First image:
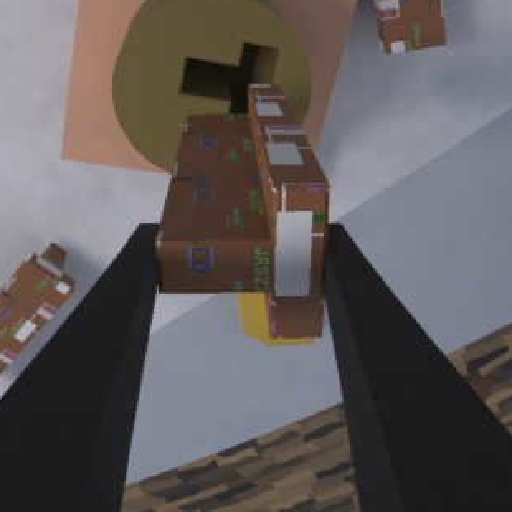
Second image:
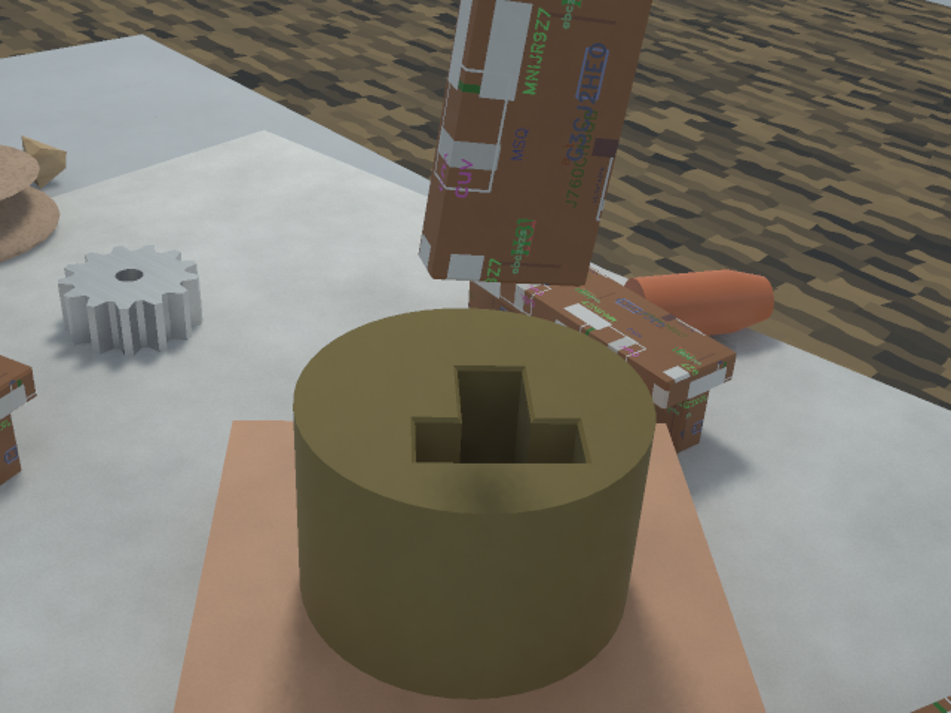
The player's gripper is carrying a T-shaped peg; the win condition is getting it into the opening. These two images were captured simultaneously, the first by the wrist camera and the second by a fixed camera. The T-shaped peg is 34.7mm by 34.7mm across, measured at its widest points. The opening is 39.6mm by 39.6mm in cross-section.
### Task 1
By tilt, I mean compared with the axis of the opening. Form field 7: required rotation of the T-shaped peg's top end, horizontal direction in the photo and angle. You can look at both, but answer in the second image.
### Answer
Left, 7°
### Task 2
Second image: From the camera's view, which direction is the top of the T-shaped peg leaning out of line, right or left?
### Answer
Right
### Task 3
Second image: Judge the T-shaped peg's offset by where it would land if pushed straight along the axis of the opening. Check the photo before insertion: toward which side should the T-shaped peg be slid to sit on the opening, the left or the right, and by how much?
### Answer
The right, 4.8 mm
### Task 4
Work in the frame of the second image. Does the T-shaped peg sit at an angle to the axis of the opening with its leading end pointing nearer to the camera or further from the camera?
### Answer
Nearer
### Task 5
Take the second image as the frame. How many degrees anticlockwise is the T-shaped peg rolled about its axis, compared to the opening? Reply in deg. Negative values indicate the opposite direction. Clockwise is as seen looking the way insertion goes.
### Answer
12
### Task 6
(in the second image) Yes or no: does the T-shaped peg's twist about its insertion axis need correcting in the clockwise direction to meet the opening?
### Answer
Yes
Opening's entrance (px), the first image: (227, 83)
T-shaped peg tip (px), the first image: (232, 128)
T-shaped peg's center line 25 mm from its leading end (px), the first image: (233, 144)
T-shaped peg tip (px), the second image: (486, 252)
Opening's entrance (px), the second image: (495, 411)
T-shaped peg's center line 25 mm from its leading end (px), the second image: (506, 145)
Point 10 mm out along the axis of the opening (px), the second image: (498, 377)
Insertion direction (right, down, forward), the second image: [-0.05, 0.85, 0.53]
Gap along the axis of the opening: 43.4 mm
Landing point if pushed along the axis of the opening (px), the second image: (475, 411)
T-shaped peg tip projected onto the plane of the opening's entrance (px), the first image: (225, 93)
